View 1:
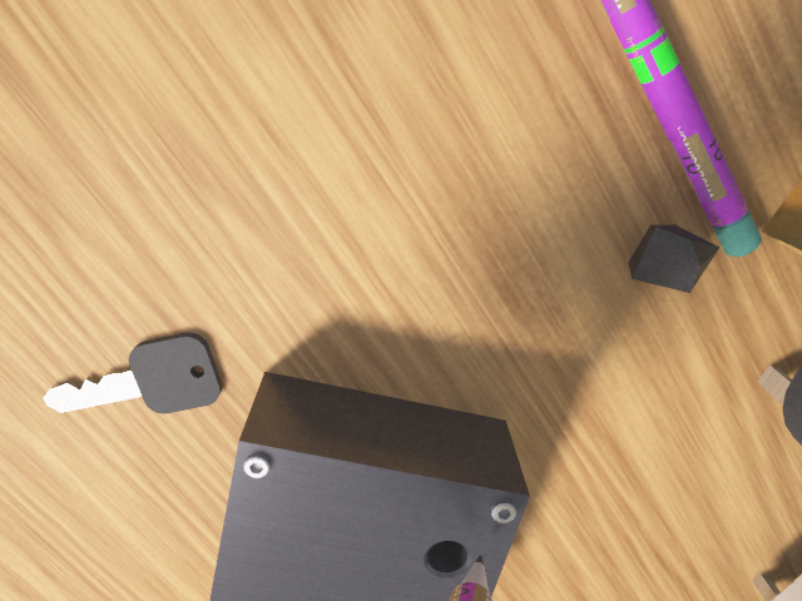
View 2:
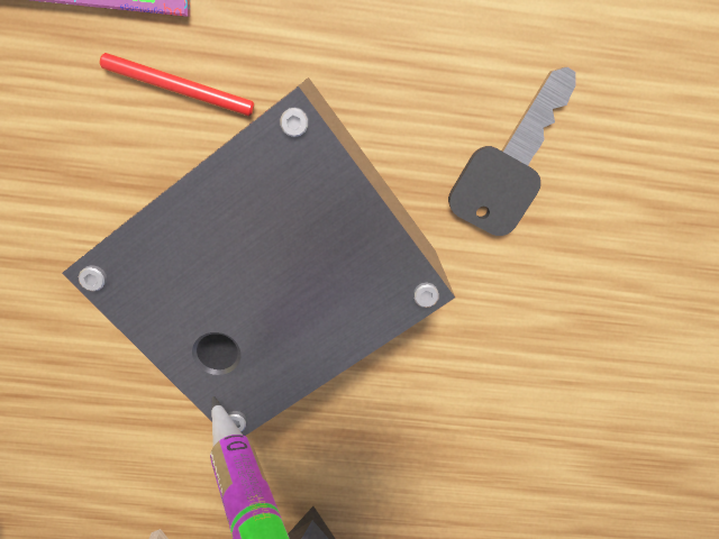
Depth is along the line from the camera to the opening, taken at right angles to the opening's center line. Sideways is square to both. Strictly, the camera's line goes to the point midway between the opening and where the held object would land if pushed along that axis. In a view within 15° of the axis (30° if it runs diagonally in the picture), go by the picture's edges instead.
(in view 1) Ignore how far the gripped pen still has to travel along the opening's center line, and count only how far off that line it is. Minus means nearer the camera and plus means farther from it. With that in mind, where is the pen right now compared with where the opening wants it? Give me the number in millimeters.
-4.7 mm
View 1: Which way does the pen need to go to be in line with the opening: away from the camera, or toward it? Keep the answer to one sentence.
It needs to go away from the camera.
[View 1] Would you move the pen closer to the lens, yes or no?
No
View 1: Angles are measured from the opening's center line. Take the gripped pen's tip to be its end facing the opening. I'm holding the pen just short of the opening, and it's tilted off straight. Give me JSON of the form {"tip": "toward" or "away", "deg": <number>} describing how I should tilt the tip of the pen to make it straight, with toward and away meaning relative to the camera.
{"tip": "toward", "deg": 20}
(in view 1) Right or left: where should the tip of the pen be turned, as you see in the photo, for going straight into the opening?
left
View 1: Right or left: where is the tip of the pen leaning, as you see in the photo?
right
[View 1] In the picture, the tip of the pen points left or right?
right
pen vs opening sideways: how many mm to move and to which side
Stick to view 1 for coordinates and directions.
8.5 mm, left
